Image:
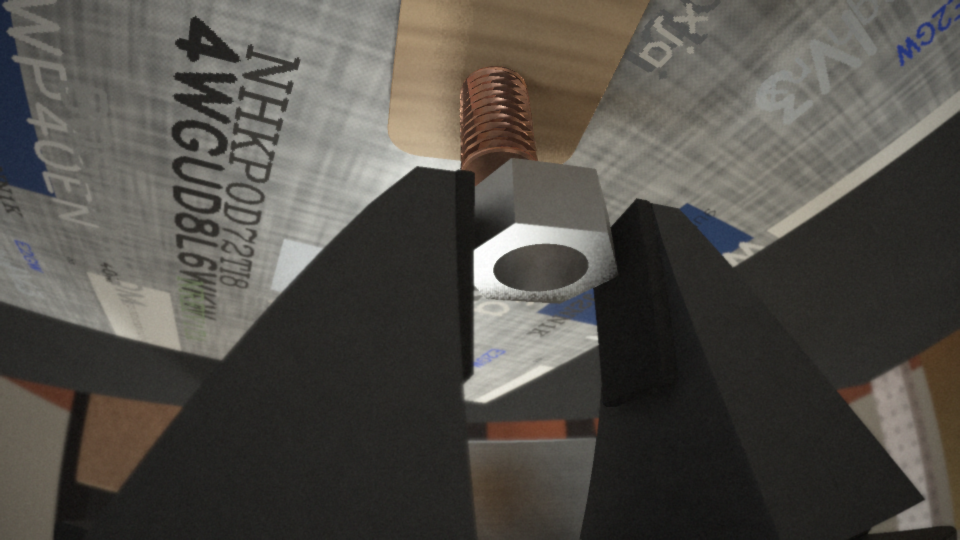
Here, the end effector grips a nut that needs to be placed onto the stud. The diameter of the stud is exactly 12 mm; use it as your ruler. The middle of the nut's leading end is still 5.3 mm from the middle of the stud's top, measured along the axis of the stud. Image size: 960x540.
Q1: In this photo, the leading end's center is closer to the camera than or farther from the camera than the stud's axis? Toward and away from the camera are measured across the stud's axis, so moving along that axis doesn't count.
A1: farther
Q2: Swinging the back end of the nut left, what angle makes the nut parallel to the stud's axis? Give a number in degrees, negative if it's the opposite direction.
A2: -1
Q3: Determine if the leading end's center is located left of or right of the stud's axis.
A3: right
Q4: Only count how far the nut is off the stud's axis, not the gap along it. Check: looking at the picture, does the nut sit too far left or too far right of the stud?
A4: Too far right
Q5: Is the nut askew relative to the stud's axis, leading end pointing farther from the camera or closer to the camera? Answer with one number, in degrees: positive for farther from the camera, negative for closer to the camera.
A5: -1
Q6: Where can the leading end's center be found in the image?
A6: [535, 206]
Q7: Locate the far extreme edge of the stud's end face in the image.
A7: [503, 201]
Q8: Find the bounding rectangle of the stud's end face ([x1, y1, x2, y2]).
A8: [460, 150, 539, 201]
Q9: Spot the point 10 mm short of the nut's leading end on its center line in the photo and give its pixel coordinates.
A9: [540, 268]
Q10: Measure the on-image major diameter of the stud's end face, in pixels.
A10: 78
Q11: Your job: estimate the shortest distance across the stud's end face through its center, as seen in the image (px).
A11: 51
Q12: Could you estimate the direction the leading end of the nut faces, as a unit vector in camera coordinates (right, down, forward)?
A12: [0.00, -0.87, 0.49]
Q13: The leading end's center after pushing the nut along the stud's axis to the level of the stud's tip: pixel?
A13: [532, 178]
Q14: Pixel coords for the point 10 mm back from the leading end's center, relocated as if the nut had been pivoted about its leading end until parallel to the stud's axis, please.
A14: [542, 267]
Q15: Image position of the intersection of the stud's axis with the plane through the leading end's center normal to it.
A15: [502, 206]
